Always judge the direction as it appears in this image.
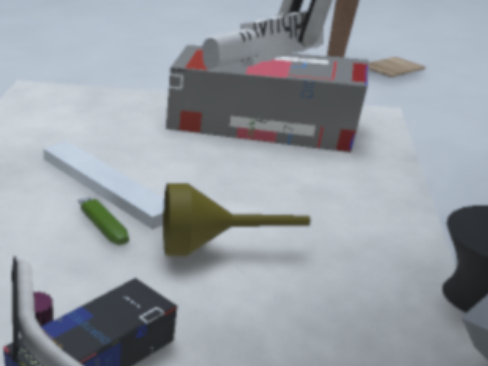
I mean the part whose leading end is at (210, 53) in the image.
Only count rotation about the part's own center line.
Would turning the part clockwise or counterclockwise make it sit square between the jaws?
clockwise

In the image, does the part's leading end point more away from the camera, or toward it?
toward
